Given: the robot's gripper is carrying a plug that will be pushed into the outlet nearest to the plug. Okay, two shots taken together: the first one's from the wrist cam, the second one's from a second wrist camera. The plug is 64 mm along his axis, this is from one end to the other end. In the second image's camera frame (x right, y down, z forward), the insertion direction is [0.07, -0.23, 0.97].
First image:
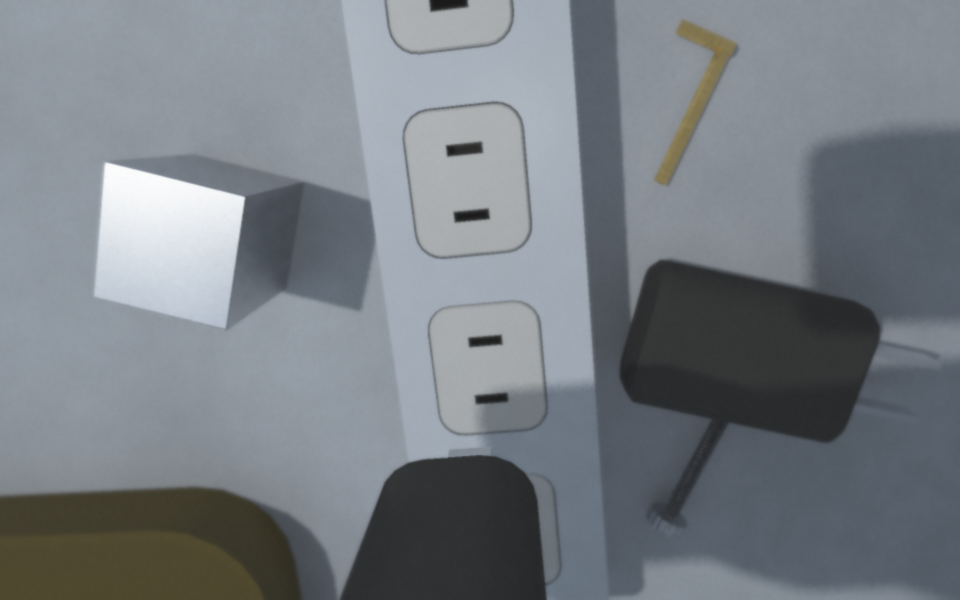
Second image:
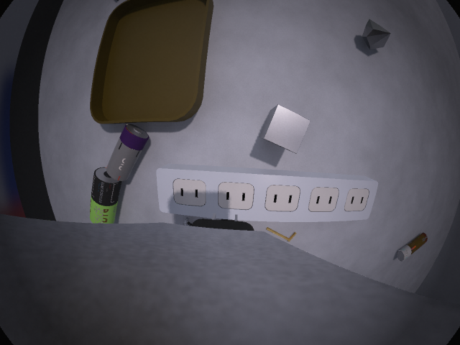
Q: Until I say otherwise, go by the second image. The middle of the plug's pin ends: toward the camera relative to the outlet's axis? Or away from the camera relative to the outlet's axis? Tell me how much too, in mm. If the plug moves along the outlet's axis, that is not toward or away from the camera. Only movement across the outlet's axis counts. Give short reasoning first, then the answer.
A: The second image: leading end at (225, 218), outlet at (235, 196)
The first image: leading end at (475, 489), outlet at (488, 370)
Let g be the gap along the axis, d the offset away from the second image's camera, and s the offset to the right in the second image
s ≈ -4.6 mm
In the second image it looks 13.6 mm out along the axis: 0.37 g + 0.93 d + 0.04 s = 13.6
In the first image it looks 18.2 mm out along the axis: 0.36 g - 0.1 d - 0.93 s = 18.2
Solving: g = 38.5 mm, d = -0.5 mm
Answer: toward, 0.5 mm
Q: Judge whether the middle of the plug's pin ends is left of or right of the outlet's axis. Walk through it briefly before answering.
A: Leading end at (225, 218), outlet at (235, 196)
Gap along the axis ≈ 38.9 mm
Pushed straight in, it lands at (230, 194)
Its miss has a component of 5.7 px left
Scale that way ≈ 1.25 px/mm
Offset = 5.7 / 1.25 = 4.6 mm
Answer: left
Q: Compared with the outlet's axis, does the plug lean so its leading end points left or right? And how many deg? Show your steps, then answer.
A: Leading end at (225, 218)
10 mm back along its center line: (223, 227)
If it were straight, that would be at (223, 227)
The difference has a component of 0.3 px right
At about 1.86 px/mm, that's 0.3 / 1.86 = 0.2 mm
Its back end leans asin(0.2 / 10) = 1° that way, so its leading end points left
Answer: left, 1°
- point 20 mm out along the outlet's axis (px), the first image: (484, 410)
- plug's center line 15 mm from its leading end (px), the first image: (468, 549)
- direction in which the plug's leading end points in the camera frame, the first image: [0.05, -0.24, 0.97]
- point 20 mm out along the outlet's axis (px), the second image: (234, 206)
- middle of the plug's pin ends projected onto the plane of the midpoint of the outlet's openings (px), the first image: (486, 390)
